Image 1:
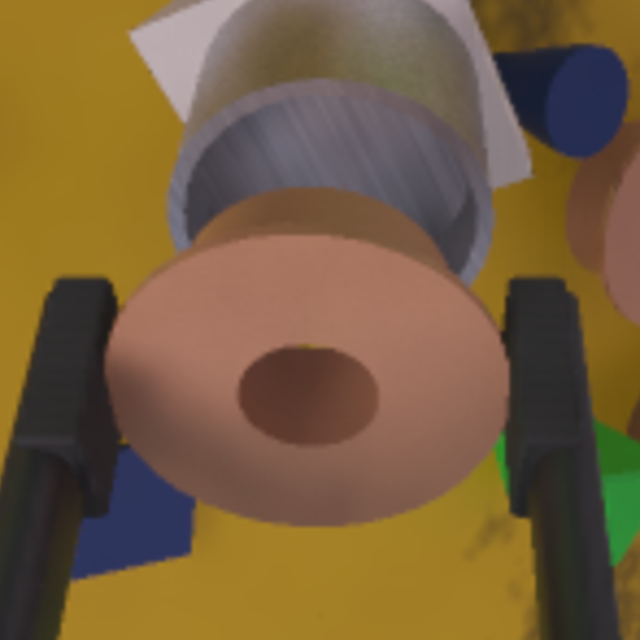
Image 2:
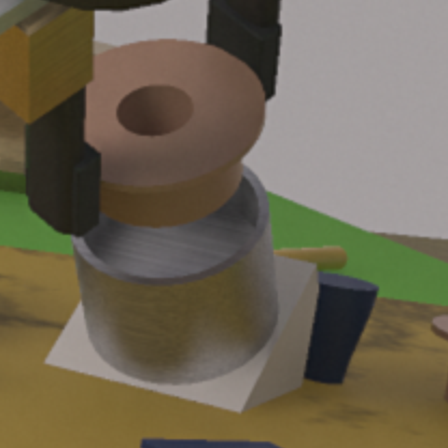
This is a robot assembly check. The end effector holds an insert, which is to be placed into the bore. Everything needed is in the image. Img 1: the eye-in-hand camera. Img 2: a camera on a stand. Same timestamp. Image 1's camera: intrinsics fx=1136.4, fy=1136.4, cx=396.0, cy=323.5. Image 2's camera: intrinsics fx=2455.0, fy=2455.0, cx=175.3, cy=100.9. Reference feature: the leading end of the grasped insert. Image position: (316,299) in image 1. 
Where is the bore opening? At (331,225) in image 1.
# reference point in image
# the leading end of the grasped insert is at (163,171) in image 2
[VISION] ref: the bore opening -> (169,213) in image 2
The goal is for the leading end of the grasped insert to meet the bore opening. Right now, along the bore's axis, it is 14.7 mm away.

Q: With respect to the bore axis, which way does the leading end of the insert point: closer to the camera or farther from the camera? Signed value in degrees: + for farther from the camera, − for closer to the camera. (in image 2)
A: 0
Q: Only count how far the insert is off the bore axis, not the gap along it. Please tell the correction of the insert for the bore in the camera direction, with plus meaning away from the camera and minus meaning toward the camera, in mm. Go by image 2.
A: +1.9 mm
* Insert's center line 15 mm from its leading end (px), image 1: (310,378)
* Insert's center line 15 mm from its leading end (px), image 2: (156,121)
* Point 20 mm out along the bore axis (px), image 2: (160,148)
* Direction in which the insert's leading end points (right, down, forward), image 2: [0.09, 0.75, 0.65]
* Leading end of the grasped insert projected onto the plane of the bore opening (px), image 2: (169,219)
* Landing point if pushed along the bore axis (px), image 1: (322,233)
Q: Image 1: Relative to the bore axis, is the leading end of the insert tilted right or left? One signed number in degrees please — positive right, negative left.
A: 0
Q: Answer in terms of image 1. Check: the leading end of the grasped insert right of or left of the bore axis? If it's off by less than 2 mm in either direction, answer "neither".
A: neither
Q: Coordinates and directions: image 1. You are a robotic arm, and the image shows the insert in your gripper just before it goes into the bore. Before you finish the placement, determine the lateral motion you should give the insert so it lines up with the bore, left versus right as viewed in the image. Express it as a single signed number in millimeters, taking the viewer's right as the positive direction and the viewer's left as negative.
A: +1.1 mm
